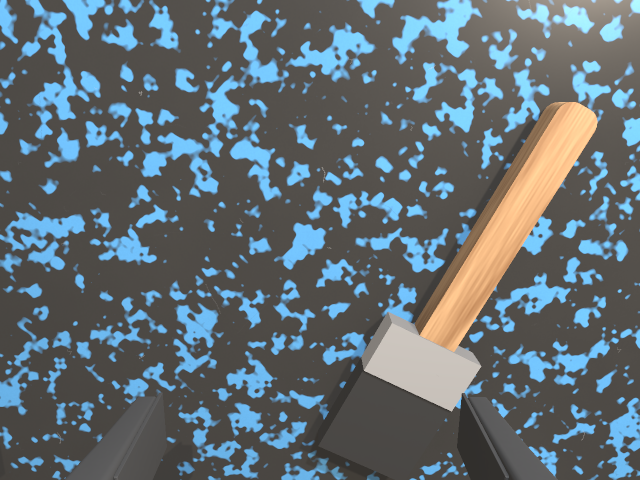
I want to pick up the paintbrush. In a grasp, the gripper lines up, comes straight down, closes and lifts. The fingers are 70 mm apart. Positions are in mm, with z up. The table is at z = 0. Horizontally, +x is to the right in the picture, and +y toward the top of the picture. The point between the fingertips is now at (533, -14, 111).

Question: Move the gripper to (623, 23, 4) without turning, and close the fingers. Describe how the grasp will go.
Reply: It's held firmly, and lifts cleanly.

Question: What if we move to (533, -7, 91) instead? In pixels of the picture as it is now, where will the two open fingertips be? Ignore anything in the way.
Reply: (185, 351) and (439, 351)

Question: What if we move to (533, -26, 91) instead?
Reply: (189, 415) and (436, 416)
